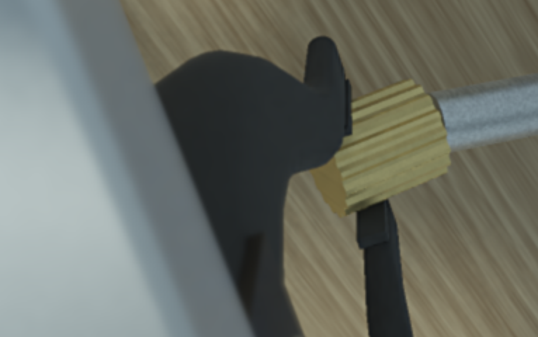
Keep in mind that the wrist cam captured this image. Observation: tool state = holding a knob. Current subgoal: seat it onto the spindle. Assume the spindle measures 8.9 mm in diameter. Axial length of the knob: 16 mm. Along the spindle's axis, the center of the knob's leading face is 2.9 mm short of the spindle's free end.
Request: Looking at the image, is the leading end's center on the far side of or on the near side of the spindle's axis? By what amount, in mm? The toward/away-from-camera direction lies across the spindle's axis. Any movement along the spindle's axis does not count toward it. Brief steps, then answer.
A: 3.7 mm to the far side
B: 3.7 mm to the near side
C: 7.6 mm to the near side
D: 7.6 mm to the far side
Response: Leading end at [423, 126], spindle at [433, 123]
Gap along the axis ≈ 2.9 mm
Pushed straight on, it lands at [442, 123]
Its miss has a component of 9.4 px to the near side
Scale that way ≈ 2.57 px/mm
Offset = 9.4 / 2.57 = 3.7 mm
Answer: B
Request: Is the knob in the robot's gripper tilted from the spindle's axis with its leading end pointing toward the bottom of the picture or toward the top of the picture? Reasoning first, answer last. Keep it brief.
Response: Leading end at [423, 126]
10 mm back along its center line: [360, 152]
If it were straight, that would be at [356, 139]
The difference has a component of 13.4 px toward the bottom of the picture
At about 7.42 px/mm, that's 13.4 / 7.42 = 1.8 mm
Its tail end leans asin(1.8 / 10) = 10° that way, so its leading end points toward the top of the picture
Answer: Up
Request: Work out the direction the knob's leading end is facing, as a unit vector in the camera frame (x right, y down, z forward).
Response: [0.88, -0.32, 0.34]
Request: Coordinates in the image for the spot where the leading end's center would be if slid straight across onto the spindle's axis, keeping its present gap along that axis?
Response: [414, 127]
